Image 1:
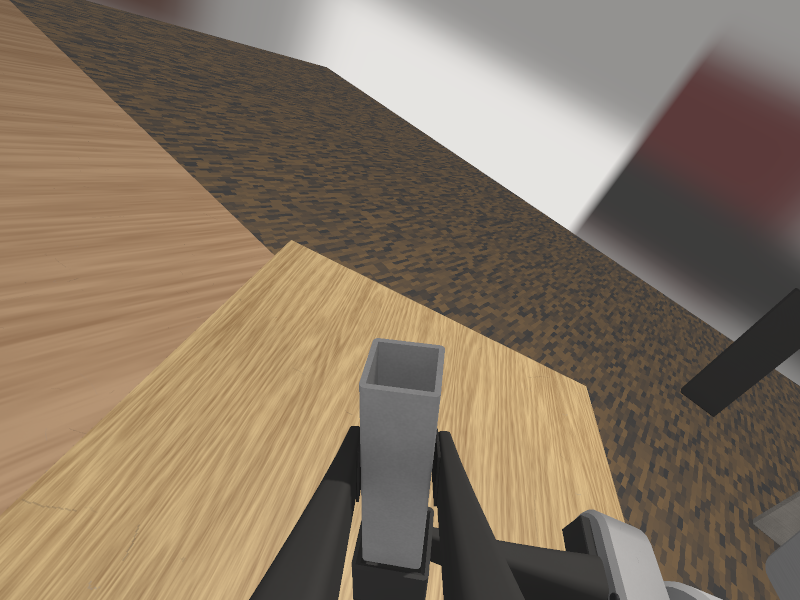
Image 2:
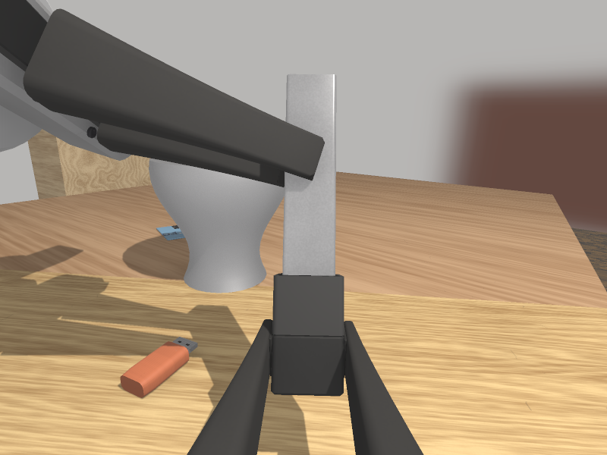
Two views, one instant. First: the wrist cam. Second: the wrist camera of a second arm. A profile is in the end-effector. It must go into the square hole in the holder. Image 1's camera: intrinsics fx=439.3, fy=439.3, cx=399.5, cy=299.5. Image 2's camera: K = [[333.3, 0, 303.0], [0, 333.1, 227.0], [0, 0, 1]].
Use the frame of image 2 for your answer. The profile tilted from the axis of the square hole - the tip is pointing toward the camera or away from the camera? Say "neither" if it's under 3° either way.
neither
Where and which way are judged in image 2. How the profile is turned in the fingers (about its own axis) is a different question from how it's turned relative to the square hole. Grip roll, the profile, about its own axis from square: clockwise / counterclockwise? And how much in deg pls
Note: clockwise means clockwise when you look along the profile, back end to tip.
clockwise, 6°
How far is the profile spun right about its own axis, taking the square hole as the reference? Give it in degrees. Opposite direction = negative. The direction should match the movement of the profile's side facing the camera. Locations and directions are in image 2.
0
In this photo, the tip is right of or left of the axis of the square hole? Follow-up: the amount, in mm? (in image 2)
0.0 mm
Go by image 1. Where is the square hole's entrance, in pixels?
x=395, y=535
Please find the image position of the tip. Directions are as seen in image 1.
x=395, y=535
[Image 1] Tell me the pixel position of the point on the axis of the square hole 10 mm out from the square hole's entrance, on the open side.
x=395, y=519
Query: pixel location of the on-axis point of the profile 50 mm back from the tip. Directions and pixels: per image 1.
x=400, y=441
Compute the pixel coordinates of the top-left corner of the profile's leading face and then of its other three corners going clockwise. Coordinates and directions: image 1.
x=373, y=505, x=425, y=513, x=420, y=569, x=361, y=559
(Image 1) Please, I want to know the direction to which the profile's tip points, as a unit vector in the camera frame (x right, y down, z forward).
[-0.04, 0.84, 0.54]
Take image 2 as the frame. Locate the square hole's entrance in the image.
x=308, y=274
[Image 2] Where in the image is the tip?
x=308, y=274
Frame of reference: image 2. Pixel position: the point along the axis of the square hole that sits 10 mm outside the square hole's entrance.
x=309, y=249
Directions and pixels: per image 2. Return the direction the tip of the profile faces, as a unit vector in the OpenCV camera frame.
[-0.02, 0.99, -0.10]
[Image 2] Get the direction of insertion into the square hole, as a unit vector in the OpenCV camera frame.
[-0.02, 0.99, -0.10]
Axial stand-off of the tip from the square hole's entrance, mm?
0.2 mm
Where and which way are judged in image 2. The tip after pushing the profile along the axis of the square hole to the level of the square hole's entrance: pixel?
x=308, y=274
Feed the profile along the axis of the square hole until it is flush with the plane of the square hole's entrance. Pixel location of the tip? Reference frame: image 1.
x=395, y=536
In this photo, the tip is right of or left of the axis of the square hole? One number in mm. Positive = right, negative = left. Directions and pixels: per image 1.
0.1
